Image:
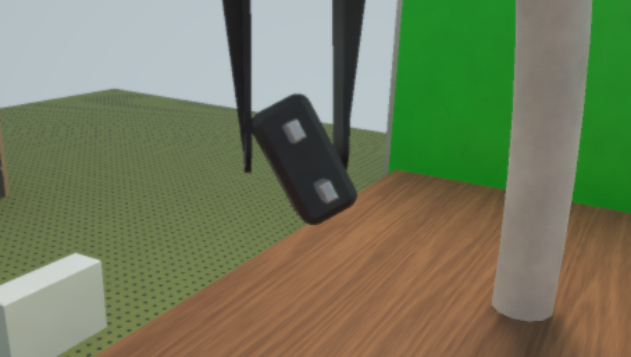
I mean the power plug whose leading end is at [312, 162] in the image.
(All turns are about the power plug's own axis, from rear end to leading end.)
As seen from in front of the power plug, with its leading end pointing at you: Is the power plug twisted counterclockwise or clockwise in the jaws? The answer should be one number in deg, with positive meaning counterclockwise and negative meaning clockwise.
28.6
